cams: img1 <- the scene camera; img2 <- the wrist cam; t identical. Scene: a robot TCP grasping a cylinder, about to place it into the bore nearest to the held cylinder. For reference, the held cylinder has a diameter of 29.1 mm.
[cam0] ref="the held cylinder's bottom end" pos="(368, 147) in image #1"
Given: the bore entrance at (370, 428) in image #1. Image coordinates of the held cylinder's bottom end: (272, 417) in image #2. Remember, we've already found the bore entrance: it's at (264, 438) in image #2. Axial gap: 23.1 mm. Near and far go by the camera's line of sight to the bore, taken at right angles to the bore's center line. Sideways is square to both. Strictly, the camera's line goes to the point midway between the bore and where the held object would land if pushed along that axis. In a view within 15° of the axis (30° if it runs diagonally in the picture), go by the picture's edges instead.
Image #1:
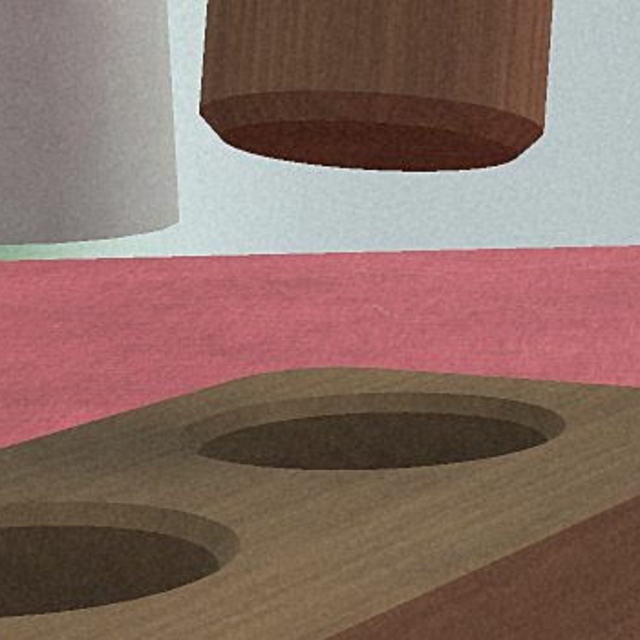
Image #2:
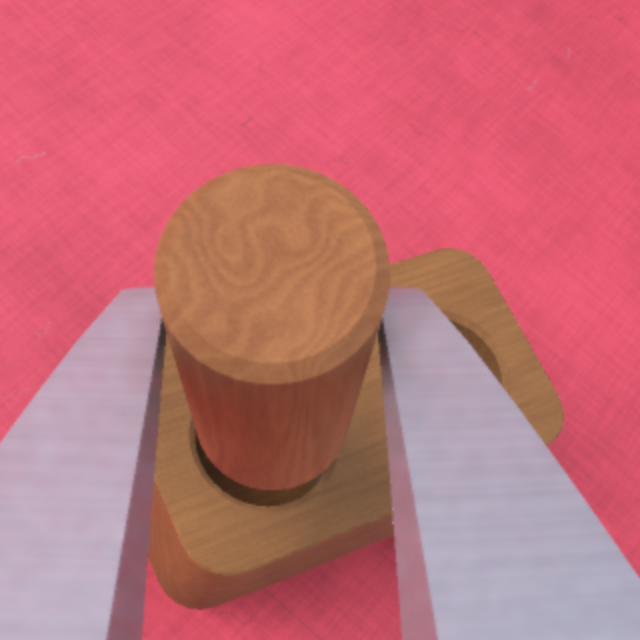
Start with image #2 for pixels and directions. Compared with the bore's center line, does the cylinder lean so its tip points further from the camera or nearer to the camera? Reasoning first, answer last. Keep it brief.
Tip at (272, 417)
50 mm back along its center line: (272, 336)
If it were straight, that would be at (347, 294)
The difference has a component of 68.7 px nearer to the camera
At about 5.79 px/mm, that's 68.7 / 5.79 = 11.9 mm
Its back end leans asin(11.9 / 50) = 14° that way, so its tip points further from the camera
=> Further

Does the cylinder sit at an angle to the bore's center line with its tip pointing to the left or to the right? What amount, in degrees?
7° right

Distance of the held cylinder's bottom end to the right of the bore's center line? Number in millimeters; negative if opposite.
-1.0

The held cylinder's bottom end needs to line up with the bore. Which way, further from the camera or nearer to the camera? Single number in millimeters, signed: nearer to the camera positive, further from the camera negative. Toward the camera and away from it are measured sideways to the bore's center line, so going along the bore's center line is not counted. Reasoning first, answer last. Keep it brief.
Image #2: tip at (272, 417), bore at (264, 438)
Image #1: tip at (368, 147), bore at (370, 428)
Let g be the gap along the axis, d the offset away from image #2's camera, and s the offset to the right in image #2
s ≈ -1.0 mm
In image #2 it looks 4.2 mm out along the axis: 0.41 g + 0.91 d + 0.01 s = 4.2
In image #1 it looks 23.8 mm out along the axis: 0.98 g - 0.2 d - 0.01 s = 23.8
Solving: g = 23.1 mm, d = -5.8 mm
=> -5.8
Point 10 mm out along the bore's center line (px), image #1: (366, 311)
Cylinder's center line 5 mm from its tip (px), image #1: (372, 88)
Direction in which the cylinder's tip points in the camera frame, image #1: [-0.08, 1.00, -0.04]
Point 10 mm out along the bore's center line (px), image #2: (275, 421)
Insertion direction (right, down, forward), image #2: [-0.22, 0.55, 0.81]
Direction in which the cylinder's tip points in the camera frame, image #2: [0.00, 0.43, 0.90]
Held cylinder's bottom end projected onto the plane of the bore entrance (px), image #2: (247, 457)
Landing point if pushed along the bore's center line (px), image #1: (378, 414)

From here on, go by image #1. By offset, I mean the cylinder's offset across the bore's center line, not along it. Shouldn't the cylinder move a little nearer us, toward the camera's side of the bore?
Yes
